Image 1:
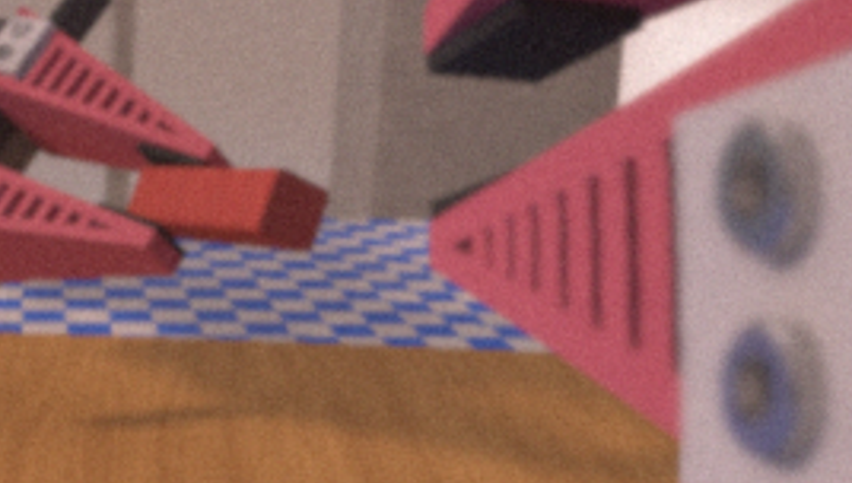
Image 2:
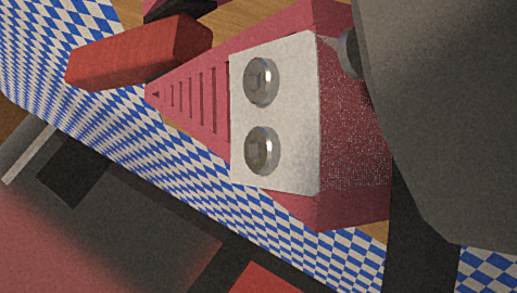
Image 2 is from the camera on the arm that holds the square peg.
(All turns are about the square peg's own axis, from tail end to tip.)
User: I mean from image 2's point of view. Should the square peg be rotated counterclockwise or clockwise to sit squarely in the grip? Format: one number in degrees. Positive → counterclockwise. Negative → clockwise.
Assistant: 16
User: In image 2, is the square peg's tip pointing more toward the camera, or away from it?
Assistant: away
